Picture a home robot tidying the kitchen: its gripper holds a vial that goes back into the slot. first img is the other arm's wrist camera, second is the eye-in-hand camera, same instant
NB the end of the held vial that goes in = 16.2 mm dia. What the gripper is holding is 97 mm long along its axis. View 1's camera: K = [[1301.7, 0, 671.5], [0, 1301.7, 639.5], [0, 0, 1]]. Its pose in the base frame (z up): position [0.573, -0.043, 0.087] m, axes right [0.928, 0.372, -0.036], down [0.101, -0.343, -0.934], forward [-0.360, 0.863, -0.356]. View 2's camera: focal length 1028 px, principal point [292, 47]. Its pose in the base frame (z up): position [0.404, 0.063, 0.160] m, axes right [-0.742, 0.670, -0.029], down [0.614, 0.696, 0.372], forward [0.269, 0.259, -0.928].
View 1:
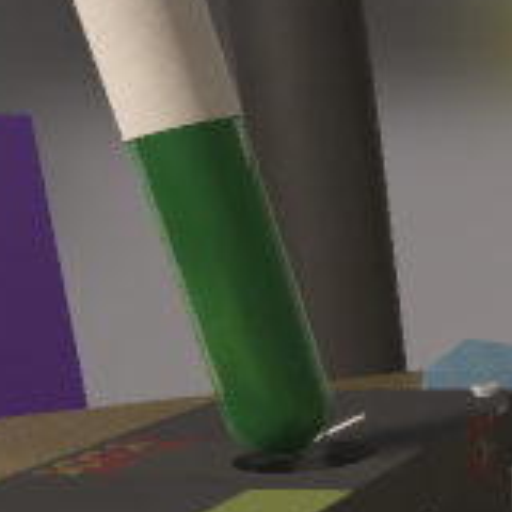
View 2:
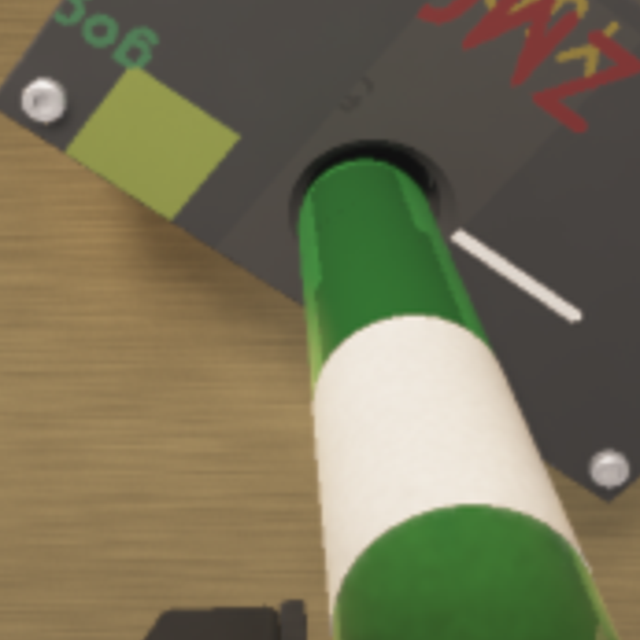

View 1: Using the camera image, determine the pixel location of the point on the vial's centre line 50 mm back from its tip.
[178, 112]
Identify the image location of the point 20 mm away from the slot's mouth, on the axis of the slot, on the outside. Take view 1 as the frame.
[286, 324]
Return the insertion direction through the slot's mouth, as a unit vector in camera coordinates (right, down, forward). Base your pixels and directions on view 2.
[0.03, -0.37, 0.93]
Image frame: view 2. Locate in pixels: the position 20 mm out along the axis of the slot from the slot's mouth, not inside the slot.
[379, 307]
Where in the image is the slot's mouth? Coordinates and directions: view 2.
[372, 214]
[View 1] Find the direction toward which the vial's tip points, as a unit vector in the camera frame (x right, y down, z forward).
[0.22, 0.90, 0.37]
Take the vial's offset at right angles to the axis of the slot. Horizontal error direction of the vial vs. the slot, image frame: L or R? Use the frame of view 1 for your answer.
L
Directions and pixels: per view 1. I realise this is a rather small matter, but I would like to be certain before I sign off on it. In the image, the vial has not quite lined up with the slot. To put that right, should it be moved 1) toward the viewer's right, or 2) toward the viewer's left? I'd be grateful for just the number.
1
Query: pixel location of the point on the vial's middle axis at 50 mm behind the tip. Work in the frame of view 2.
[414, 421]
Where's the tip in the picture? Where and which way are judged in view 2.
[359, 203]
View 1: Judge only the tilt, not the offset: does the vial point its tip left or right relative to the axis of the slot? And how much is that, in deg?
right, 10°
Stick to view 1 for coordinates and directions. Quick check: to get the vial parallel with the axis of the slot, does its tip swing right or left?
left
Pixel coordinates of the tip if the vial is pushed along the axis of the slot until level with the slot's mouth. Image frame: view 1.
[295, 460]
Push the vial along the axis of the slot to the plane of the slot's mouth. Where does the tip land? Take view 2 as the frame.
[359, 202]
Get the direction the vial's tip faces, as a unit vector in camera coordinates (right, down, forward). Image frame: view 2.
[-0.03, -0.21, 0.98]
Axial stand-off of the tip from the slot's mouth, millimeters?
0.4 mm
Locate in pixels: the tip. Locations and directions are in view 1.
[295, 457]
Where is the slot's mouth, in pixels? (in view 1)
[305, 456]
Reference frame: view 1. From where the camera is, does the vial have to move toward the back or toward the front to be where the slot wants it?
back
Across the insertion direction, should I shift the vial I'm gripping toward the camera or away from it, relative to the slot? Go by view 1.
I should shift it away from the camera.
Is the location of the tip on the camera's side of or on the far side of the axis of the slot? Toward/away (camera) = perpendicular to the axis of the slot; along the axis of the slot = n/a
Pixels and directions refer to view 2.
camera's side
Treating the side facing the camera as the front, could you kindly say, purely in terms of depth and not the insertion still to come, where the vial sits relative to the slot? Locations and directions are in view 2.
In front of it
